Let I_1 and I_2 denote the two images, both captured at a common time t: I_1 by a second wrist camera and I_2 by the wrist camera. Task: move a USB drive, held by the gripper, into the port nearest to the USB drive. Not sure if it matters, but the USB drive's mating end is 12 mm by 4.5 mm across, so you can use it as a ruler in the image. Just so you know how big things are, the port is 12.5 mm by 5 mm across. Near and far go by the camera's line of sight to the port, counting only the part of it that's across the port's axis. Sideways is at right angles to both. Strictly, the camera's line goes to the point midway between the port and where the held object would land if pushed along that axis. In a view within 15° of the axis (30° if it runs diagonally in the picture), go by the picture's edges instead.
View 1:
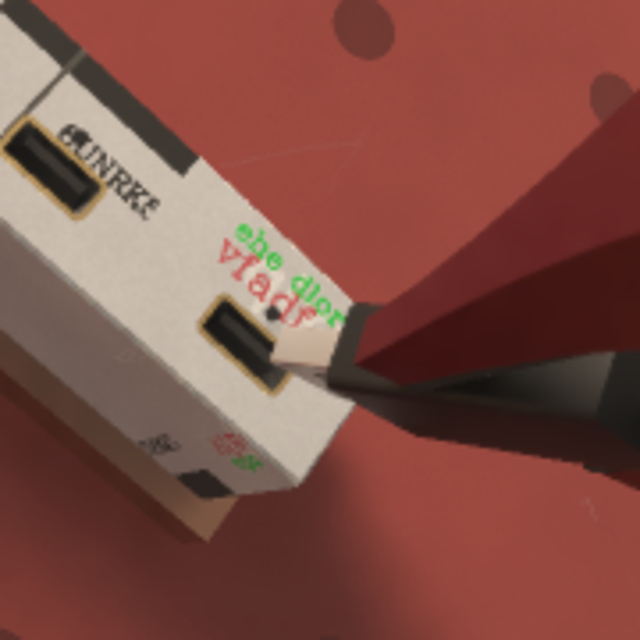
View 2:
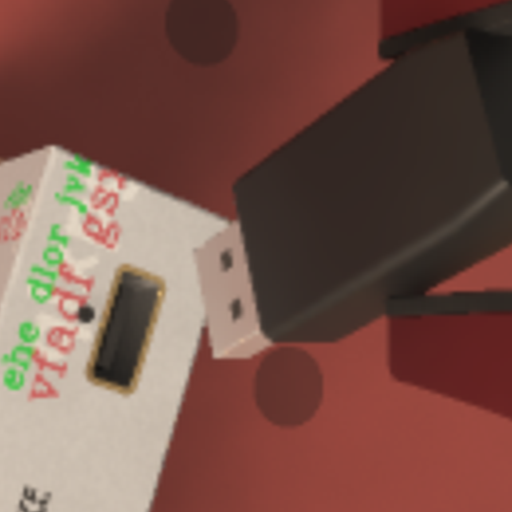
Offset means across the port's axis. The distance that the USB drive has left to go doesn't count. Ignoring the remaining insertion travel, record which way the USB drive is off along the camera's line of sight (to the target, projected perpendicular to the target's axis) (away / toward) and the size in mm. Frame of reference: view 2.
Away, 4 mm

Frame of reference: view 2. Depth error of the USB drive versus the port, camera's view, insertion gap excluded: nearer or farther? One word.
farther

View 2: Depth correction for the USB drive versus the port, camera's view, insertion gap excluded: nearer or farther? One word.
nearer

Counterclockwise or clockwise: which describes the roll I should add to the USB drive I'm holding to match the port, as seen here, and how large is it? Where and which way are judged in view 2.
Clockwise, 20°.

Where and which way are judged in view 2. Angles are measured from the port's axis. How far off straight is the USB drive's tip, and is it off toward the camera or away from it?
7°, toward the camera

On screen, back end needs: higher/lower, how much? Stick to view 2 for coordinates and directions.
Lower, 18°

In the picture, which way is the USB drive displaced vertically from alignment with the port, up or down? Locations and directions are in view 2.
Up
